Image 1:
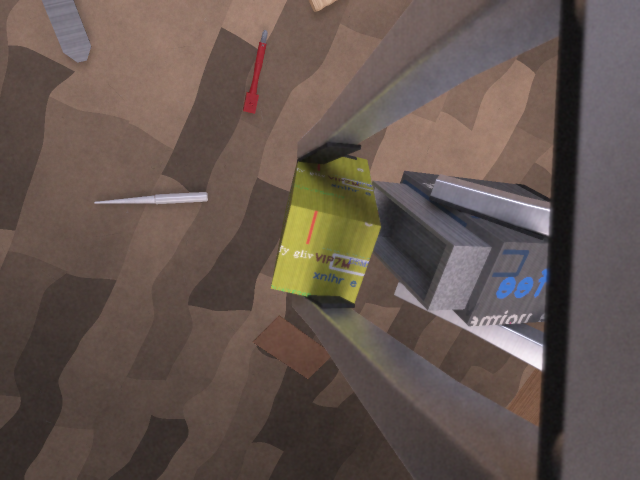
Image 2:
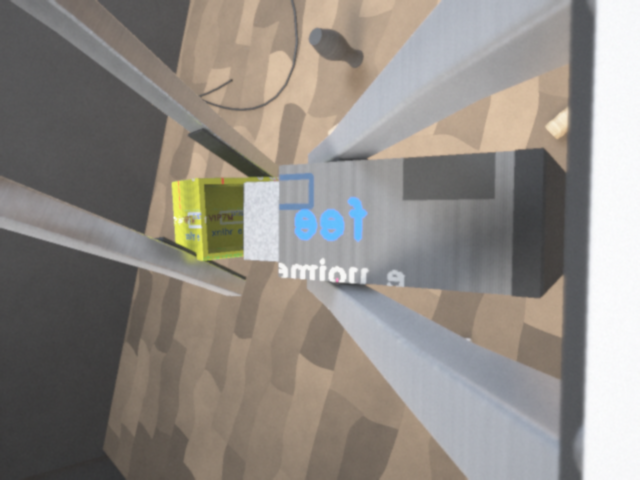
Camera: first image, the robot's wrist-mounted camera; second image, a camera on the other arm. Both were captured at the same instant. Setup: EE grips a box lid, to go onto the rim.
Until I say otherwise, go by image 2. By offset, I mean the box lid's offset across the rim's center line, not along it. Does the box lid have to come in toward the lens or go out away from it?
in
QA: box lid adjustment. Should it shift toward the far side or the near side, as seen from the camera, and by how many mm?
Near side, 5 mm
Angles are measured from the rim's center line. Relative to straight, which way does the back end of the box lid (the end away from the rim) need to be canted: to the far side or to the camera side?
Camera side
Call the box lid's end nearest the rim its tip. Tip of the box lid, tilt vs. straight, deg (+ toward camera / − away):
24°
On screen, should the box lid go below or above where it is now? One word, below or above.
below
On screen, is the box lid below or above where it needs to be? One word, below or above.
above
